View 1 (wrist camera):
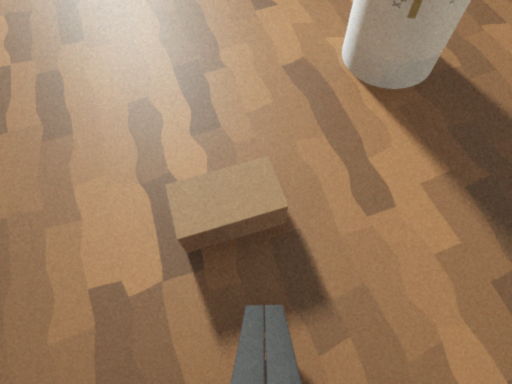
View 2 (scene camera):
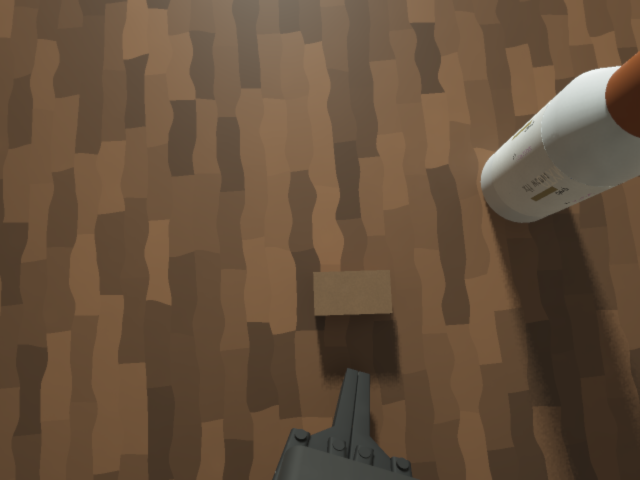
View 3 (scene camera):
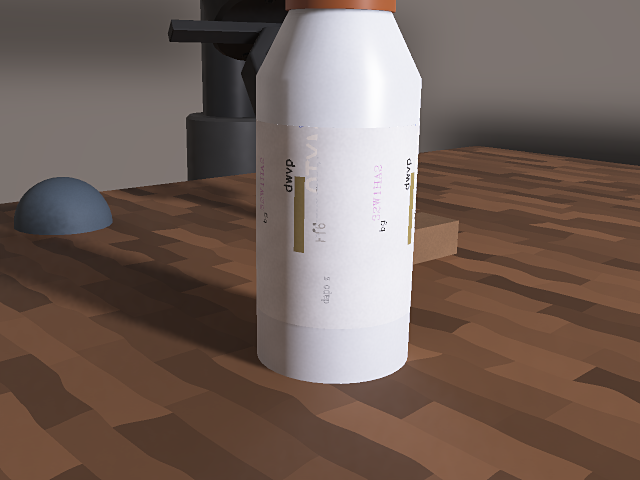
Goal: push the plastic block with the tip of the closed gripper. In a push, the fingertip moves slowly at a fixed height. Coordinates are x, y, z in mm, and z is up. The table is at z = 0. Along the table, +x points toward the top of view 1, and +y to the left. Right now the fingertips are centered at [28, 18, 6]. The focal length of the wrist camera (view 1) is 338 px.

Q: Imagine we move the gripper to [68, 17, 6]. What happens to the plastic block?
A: It slides, and turns counterclockwise by about 30° (seen from above).
